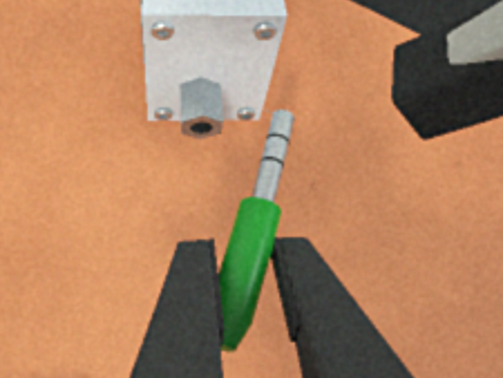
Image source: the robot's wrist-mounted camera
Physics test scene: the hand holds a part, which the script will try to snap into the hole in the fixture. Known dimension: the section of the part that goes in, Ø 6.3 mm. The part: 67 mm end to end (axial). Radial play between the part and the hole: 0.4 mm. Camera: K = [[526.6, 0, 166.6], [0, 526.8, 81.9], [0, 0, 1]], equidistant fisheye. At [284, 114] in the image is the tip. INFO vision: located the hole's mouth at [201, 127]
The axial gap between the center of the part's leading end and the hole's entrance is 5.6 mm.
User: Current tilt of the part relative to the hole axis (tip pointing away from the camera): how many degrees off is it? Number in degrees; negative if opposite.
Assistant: 6

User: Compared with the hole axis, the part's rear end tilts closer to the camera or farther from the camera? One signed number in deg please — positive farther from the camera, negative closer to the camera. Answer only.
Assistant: -6

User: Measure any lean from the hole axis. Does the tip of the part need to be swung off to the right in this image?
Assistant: No.

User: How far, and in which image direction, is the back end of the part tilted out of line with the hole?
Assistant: 18° to the left

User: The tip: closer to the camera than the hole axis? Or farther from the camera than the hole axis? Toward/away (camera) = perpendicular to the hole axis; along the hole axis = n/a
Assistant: Closer

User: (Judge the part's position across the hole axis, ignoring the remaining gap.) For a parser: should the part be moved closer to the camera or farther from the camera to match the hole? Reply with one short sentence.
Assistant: It should be moved farther from the camera.
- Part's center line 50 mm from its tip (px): [240, 281]
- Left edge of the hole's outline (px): [190, 128]
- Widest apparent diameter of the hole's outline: 23 px
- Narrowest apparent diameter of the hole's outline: 12 px
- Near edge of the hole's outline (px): [200, 122]
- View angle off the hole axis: 60 degrees
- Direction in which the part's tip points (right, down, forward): [0.32, -0.74, 0.59]
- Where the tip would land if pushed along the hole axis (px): [282, 97]
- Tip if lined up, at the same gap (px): [202, 143]
